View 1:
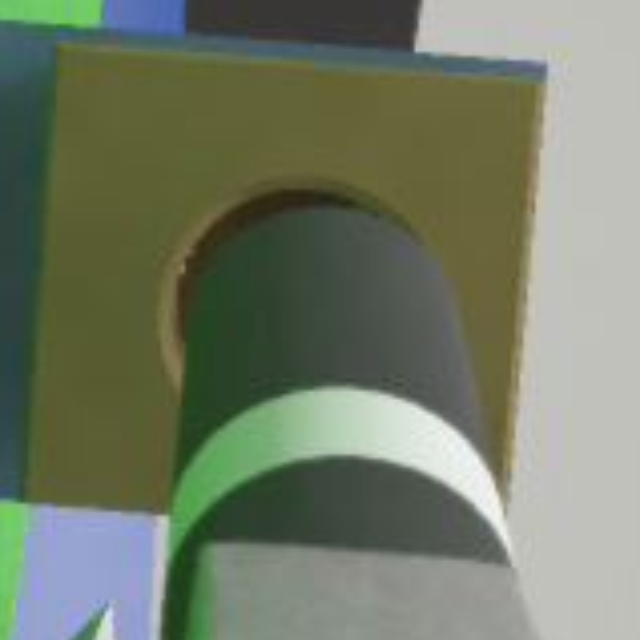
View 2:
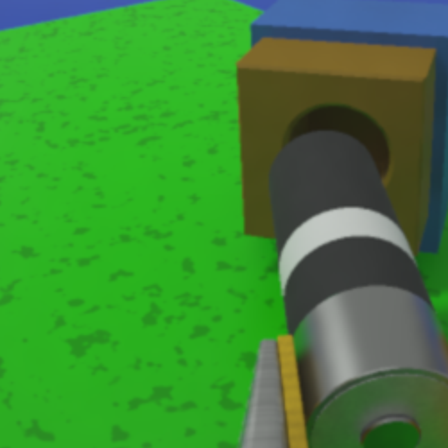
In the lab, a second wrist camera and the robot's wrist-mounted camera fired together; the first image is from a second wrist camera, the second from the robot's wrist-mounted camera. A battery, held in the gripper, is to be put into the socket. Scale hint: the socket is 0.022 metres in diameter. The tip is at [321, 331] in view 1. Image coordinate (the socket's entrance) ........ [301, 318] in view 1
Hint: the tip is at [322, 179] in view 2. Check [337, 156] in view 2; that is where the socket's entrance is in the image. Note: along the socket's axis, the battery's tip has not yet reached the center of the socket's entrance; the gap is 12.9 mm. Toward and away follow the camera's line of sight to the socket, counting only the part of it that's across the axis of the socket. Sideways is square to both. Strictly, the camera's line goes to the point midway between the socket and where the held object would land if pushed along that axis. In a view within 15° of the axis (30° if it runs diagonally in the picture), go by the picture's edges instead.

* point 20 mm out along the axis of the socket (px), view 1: [310, 335]
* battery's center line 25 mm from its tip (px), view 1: [332, 489]
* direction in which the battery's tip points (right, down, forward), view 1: [0.04, -0.40, 0.91]
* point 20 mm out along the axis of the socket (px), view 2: [312, 201]
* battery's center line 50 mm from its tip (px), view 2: [363, 336]
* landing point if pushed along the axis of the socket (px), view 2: [337, 151]
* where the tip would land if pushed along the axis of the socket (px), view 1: [314, 320]
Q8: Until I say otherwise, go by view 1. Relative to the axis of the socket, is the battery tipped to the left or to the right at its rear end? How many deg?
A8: left, 1°
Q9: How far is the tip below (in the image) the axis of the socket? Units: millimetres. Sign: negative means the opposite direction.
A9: 0
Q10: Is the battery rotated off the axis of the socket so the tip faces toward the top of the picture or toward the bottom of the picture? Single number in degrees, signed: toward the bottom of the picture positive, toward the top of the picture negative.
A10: -21
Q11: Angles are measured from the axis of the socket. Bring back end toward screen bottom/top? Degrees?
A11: Toward screen top, 21°
